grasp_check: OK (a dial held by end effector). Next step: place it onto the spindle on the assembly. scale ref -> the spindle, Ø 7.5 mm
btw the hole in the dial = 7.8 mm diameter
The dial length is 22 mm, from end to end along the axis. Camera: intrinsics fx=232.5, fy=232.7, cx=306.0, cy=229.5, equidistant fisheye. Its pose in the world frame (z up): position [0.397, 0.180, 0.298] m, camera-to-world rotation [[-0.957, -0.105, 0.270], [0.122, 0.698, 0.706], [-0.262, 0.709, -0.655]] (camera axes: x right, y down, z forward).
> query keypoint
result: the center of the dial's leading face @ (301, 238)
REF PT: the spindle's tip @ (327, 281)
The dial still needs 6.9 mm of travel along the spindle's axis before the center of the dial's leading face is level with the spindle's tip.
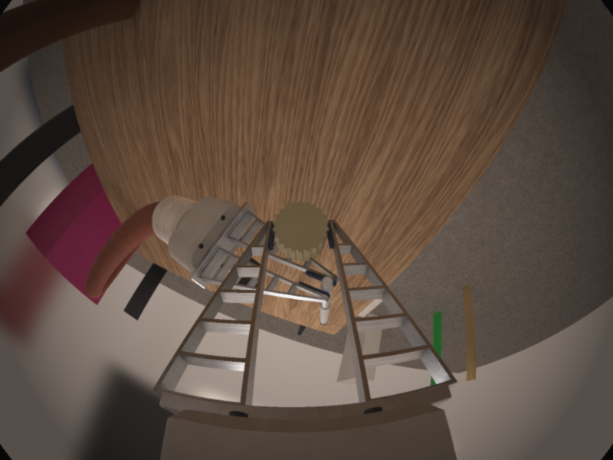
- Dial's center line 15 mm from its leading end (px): (300, 229)
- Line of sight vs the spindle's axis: 19°
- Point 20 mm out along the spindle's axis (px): (328, 270)
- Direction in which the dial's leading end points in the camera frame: [-0.01, 0.38, 0.93]
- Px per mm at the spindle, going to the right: 1.5
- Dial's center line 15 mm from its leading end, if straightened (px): (299, 226)
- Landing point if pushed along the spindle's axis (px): (301, 242)
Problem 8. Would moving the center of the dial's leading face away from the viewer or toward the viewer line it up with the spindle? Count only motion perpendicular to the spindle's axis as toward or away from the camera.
Toward
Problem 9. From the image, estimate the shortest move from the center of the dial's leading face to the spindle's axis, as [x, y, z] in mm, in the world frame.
[-22.8, 7.8, 22.7]
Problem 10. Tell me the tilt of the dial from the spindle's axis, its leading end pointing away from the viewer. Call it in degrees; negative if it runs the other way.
9
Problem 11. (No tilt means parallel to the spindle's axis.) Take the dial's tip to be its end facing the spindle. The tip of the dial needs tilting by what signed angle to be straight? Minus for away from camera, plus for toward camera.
+9°
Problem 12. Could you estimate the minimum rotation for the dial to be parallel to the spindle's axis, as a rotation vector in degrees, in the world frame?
[8, 0, 6]
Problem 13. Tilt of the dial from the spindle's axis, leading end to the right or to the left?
Left
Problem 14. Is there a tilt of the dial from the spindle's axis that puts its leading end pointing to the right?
No
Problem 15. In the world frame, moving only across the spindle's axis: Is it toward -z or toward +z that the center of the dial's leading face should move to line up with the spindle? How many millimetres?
23 mm +z
